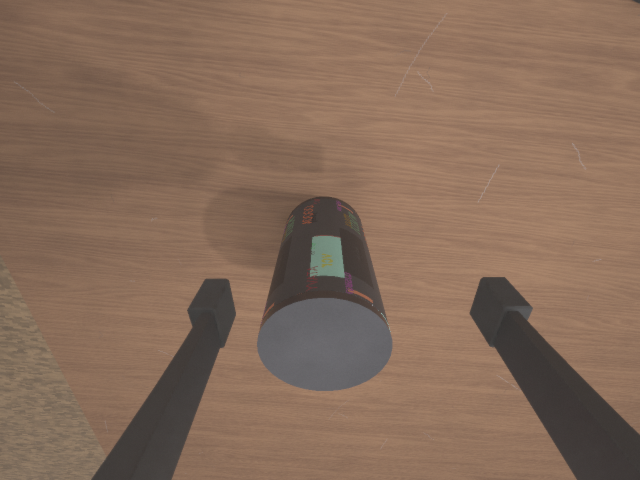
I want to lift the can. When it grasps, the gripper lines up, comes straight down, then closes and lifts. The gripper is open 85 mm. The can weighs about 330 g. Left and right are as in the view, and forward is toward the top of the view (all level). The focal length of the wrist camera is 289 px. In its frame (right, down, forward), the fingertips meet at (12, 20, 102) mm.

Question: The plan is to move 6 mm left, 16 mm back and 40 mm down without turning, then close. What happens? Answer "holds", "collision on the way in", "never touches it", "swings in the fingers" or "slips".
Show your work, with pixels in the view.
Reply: Open fingertips: (247, 269) and (416, 268)
Their height above the table: 100 mm
Way in: clear.
The fingers overlap it by 22 mm from their tips.
They meet a corner or a slope.
That's too steep for friction to hold.
Answer: slips

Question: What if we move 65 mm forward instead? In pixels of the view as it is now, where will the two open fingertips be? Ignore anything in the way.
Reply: (193, 90) and (545, 84)

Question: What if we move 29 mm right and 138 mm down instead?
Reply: (319, 178) and (430, 177)

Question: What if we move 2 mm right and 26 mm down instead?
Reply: (253, 257) and (451, 256)

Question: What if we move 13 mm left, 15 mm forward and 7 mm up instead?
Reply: (178, 275) and (453, 273)

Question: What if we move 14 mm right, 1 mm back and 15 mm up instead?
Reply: (266, 332) and (543, 331)

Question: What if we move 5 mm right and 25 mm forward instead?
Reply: (238, 234) and (512, 232)

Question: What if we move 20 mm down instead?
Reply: (246, 265) and (451, 263)

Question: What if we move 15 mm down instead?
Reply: (243, 272) and (456, 271)
